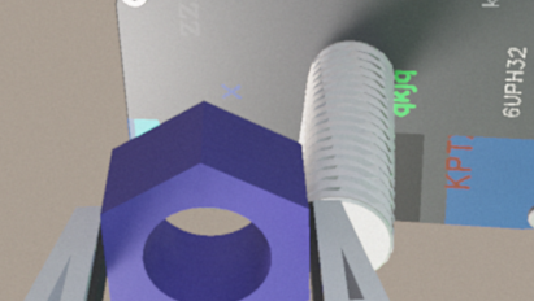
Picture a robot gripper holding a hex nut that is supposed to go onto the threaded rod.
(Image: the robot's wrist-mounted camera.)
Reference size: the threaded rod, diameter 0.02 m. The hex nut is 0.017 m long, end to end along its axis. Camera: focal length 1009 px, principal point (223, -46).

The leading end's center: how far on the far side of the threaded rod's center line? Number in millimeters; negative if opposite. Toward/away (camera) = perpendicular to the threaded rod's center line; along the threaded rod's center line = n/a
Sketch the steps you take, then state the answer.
Leading end at (209, 189), threaded rod at (340, 240)
Gap along the axis ≈ 8.8 mm
Pushed straight on, it lands at (217, 157)
Its miss has a component of 60.6 px nearer to the camera
Scale that way ≈ 4.3 px/mm
Offset = 60.6 / 4.3 = 14.1 mm
Final answer: -14.1

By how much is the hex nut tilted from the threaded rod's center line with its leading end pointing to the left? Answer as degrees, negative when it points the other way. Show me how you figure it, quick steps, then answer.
Leading end at (209, 189)
10 mm back along its center line: (208, 228)
If it were straight, that would be at (199, 228)
The difference has a component of 8.3 px to the right
At about 6.11 px/mm, that's 8.3 / 6.11 = 1.4 mm
Its tail end leans asin(1.4 / 10) = 8° that way, so its leading end points to the left
Final answer: 8

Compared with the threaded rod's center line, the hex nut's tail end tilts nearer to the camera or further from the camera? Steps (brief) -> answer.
Leading end at (209, 189)
10 mm back along its center line: (208, 228)
If it were straight, that would be at (199, 228)
The difference has a component of 1.3 px nearer to the camera
At about 4.68 px/mm, that's 1.3 / 4.68 = 0.3 mm
Its tail end leans asin(0.3 / 10) = 2° that way, so its leading end points further from the camera
Final answer: nearer
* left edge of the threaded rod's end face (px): (291, 232)
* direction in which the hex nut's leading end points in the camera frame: [0.01, -0.43, 0.90]
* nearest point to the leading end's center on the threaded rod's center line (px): (337, 275)
